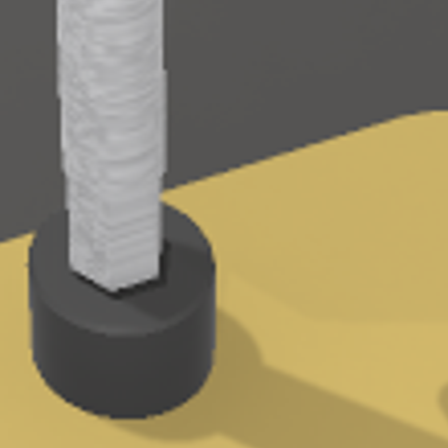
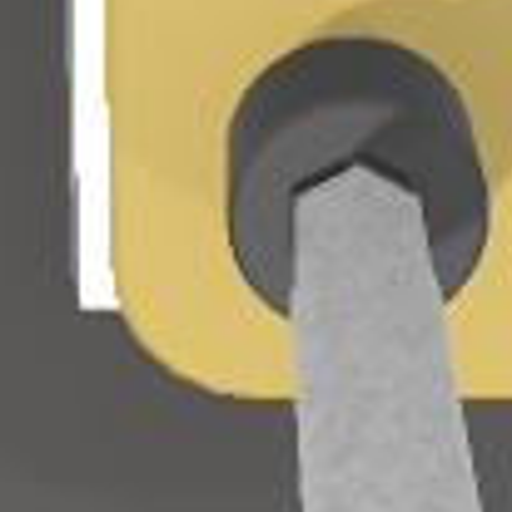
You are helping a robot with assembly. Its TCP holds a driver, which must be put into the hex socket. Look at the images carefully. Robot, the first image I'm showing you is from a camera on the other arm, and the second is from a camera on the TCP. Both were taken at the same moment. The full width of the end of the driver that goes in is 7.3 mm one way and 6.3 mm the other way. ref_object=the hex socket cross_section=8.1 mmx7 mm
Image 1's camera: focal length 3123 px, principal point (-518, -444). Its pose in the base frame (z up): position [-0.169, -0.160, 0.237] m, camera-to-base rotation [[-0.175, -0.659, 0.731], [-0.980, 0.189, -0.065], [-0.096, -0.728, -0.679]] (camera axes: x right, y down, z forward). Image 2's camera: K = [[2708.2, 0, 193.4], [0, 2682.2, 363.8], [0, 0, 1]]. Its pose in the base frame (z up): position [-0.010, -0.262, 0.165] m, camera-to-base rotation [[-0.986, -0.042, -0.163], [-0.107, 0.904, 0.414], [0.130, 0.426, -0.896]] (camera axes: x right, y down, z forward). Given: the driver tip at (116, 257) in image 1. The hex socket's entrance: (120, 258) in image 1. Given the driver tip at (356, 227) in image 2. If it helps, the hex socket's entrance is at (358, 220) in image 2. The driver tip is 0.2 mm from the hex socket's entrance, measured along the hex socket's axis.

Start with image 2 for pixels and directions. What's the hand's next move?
It's lined up and straight, so push it straight in.
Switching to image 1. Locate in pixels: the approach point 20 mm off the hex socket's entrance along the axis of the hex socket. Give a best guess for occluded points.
(116, 65)
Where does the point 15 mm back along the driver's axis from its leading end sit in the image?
(112, 113)
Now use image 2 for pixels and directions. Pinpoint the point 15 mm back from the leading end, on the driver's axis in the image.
(371, 348)
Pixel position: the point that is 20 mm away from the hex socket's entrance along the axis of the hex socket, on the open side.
(381, 387)
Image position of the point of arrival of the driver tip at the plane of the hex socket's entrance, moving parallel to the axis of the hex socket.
(356, 226)
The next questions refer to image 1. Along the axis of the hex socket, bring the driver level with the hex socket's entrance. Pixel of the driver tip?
(116, 258)
